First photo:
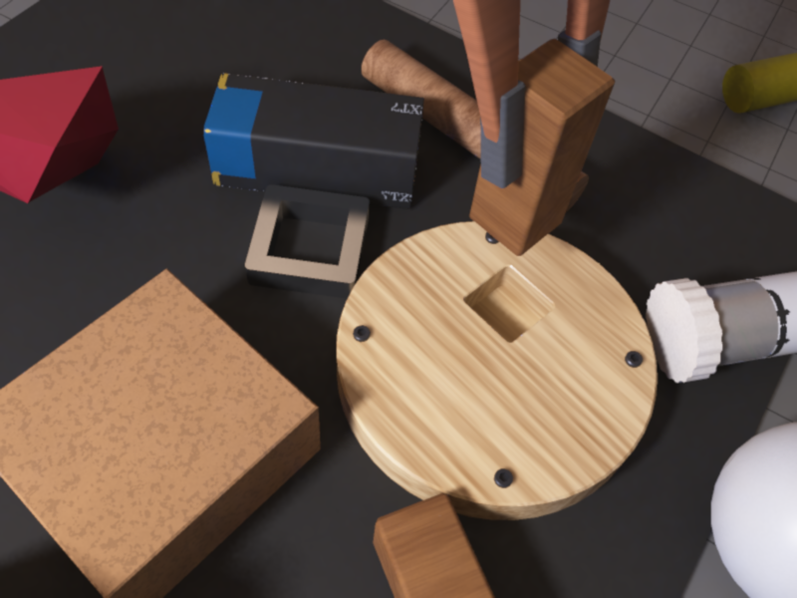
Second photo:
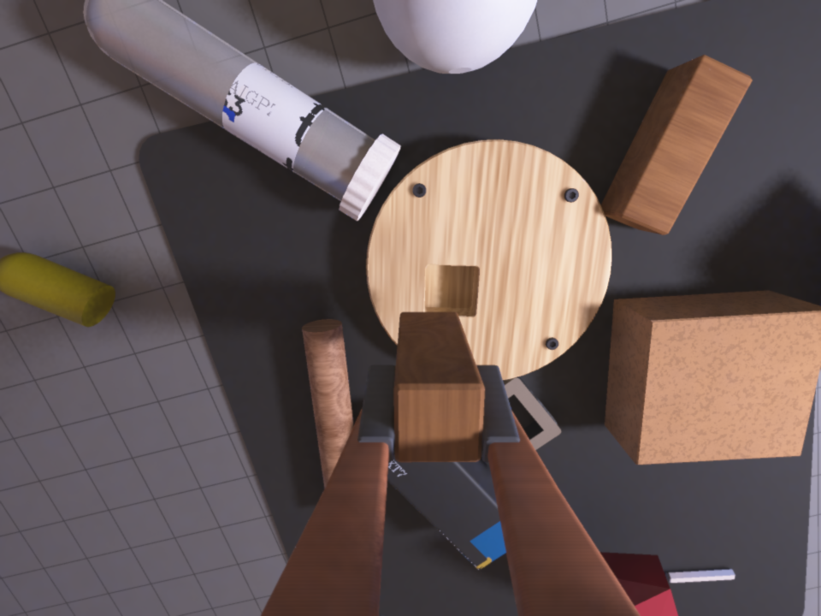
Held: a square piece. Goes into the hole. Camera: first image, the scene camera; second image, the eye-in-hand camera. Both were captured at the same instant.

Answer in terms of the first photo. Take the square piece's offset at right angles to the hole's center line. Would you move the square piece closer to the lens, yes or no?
Yes
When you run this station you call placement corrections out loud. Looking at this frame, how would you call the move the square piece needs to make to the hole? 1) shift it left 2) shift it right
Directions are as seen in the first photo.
2
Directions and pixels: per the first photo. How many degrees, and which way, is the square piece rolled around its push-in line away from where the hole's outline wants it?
2° counterclockwise.
